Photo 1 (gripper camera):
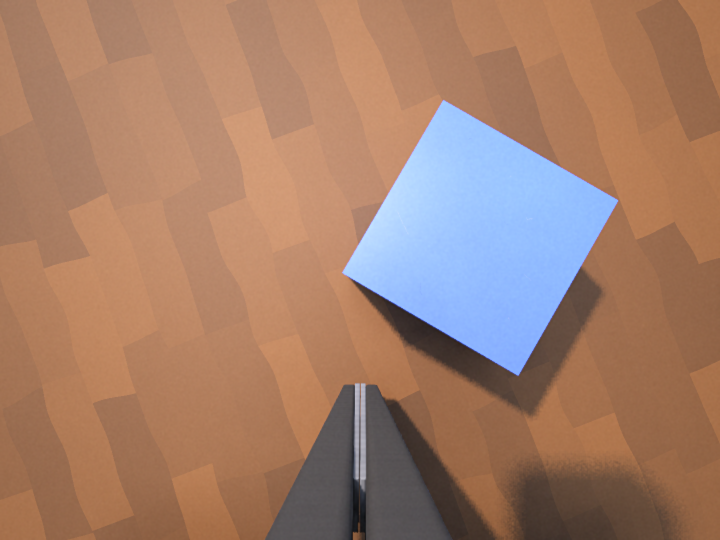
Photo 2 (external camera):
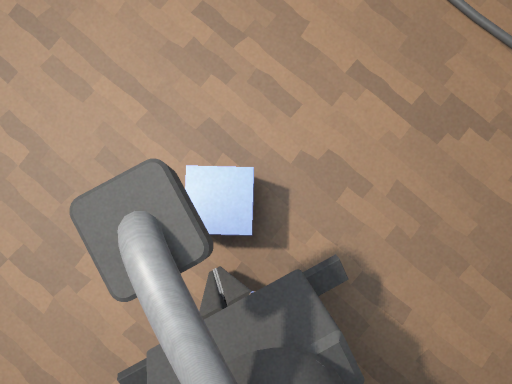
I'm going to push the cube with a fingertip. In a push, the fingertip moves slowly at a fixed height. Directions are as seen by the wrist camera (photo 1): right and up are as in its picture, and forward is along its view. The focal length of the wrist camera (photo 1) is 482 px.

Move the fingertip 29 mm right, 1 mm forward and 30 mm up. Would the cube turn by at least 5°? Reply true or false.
true

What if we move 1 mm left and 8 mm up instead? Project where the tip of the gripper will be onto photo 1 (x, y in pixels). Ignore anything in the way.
[356, 376]
